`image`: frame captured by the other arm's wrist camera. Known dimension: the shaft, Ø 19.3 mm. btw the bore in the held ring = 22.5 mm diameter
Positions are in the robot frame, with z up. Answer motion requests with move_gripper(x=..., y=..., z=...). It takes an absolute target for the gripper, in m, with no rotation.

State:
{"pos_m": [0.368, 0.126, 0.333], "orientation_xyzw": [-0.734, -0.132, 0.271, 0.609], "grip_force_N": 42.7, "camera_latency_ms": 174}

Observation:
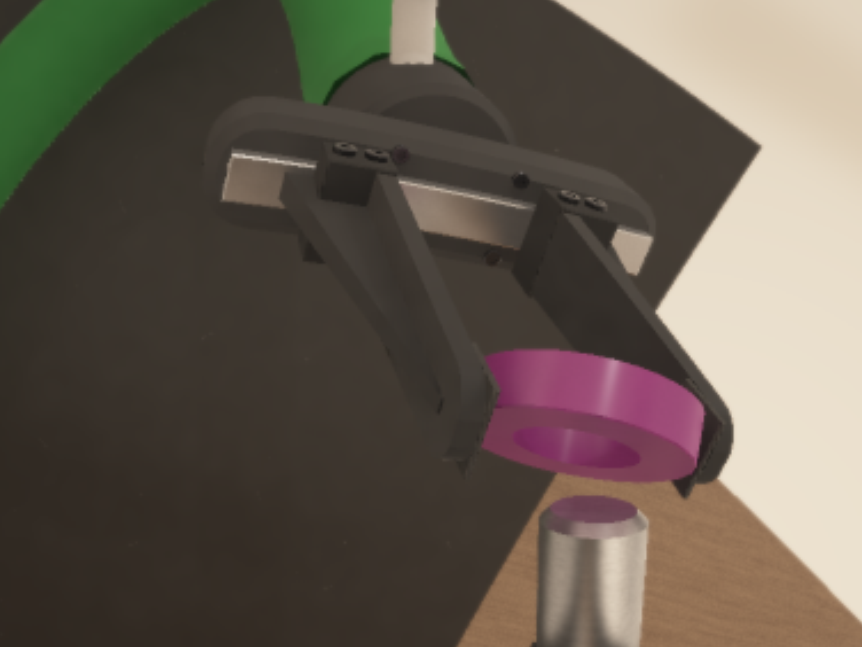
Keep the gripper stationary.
move_gripper(x=0.368, y=0.126, z=0.333)
